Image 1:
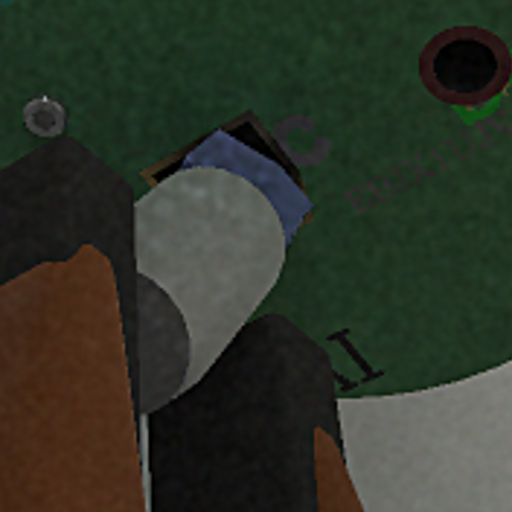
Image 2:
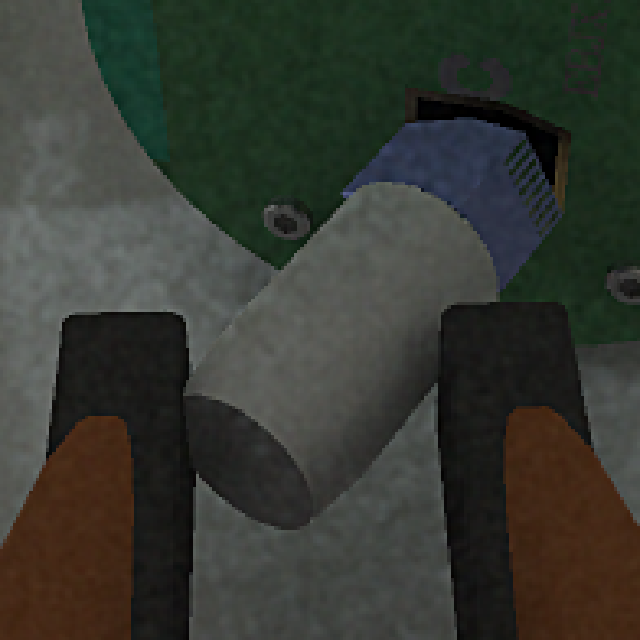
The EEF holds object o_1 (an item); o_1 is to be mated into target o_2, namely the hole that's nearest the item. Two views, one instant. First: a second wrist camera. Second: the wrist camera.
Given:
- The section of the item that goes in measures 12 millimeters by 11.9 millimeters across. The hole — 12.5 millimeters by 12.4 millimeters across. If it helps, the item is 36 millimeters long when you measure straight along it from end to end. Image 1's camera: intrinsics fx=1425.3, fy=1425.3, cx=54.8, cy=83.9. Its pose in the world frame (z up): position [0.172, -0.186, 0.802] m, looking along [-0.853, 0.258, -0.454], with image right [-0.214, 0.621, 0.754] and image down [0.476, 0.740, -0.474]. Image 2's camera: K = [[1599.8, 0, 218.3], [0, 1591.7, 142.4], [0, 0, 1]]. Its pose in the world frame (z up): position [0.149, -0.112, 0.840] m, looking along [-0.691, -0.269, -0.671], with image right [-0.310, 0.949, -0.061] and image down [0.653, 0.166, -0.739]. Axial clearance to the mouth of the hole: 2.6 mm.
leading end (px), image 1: (244, 206)
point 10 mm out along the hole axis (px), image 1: (223, 246)
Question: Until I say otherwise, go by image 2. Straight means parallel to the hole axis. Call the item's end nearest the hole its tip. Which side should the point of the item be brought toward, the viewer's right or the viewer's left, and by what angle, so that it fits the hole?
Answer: The viewer's left, 18.2°
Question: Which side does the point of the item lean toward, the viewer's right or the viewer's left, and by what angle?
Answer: The viewer's right, 18.2°
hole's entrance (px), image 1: (234, 191)
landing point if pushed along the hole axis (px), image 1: (246, 192)
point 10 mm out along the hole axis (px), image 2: (461, 240)
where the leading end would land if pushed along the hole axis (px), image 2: (494, 155)
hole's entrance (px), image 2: (484, 161)
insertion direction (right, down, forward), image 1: [0.21, -0.48, 0.85]
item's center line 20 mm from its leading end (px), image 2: (362, 321)
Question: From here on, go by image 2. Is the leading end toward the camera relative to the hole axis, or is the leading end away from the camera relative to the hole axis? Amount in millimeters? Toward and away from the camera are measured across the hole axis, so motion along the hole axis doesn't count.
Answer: 1 mm toward
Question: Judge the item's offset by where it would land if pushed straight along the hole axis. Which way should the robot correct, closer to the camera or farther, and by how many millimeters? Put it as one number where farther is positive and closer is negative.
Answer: +1 mm
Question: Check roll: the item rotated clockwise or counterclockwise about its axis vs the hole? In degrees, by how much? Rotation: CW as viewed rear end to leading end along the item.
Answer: 30.1 degrees counterclockwise
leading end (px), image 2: (488, 174)
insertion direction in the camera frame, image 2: [0.31, -0.65, 0.69]
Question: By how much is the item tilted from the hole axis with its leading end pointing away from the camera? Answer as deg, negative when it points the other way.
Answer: -3.2
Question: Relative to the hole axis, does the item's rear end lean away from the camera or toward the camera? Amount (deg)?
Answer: 3.2 degrees away
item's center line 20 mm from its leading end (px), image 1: (180, 271)
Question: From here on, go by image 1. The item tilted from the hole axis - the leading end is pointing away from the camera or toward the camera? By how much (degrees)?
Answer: 13.1 degrees away
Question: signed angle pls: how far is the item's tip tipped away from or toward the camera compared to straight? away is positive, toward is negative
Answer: +13.1°
